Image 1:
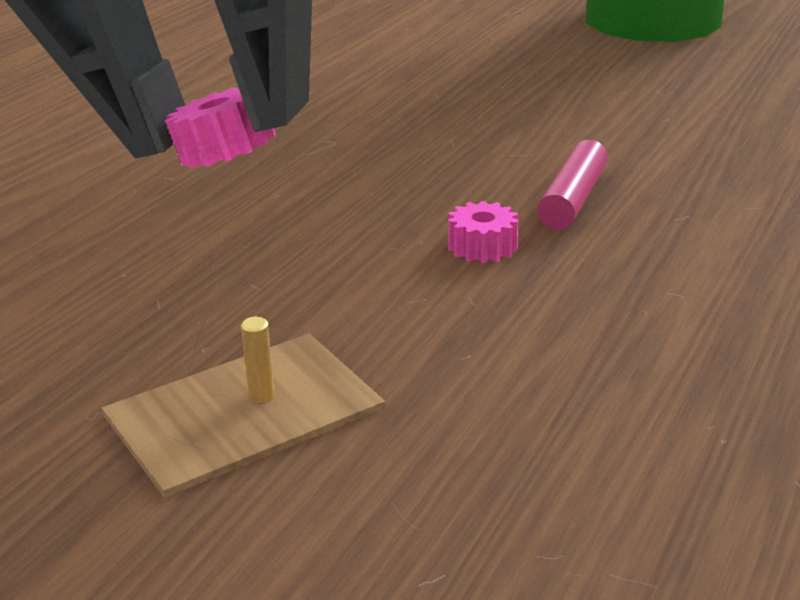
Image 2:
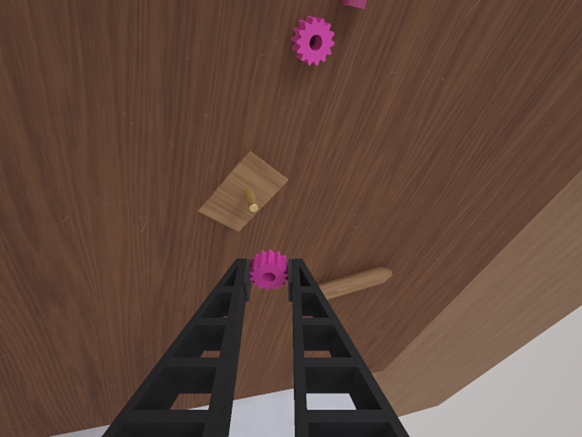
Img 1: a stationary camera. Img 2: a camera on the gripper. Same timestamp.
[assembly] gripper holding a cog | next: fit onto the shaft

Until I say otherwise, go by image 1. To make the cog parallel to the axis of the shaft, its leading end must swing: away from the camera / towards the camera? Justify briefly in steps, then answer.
Leading end at [228, 147]
10 mm back along its center line: [212, 101]
If it were straight, that would be at [223, 101]
The difference has a component of 2.9 px away from the camera
At about 1.83 px/mm, that's 2.9 / 1.83 = 1.6 mm
Its rear end leans asin(1.6 / 10) = 9° that way, so its leading end points towards the camera
Answer: Away
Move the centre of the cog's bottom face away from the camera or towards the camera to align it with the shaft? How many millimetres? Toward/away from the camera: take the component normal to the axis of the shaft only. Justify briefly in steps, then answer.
Image 1: leading end at [228, 147], shaft at [254, 322]
Image 2: leading end at [269, 263], shaft at [254, 208]
Let g be the gap along the axis, d the offset away from image 1's camera, and s the offset to the right in image 1
s ≈ -1.7 mm
In image 1 it looks 35.8 mm out along the axis: 0.85 g + 0.53 d = 35.8
In image 2 it looks 30.3 mm out along the axis: 0.62 g - 0.77 d - 0.15 s = 30.3
Solving: g = 44.2 mm, d = -3.4 mm
Answer: Away, 3.4 mm
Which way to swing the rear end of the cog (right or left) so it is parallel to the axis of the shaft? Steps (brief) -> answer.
Leading end at [228, 147]
10 mm back along its center line: [212, 101]
If it were straight, that would be at [223, 101]
The difference has a component of 11.8 px left
At about 5.07 px/mm, that's 11.8 / 5.07 = 2.3 mm
Its rear end leans asin(2.3 / 10) = 13° that way, so its leading end points right
Answer: Right
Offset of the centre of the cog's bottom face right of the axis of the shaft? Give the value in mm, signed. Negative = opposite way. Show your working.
Leading end at [228, 147], shaft at [254, 322]
Gap along the axis ≈ 44.3 mm
Pushed straight on, it lands at [247, 331]
Its miss has a component of 7.7 px left
Scale that way ≈ 4.5 px/mm
Offset = 7.7 / 4.5 = 1.7 mm
Answer: -1.7
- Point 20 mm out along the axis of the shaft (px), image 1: [246, 244]
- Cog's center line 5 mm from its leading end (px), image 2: [269, 270]
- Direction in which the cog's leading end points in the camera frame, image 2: [0.00, -0.61, 0.79]
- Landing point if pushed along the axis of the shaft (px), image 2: [253, 213]
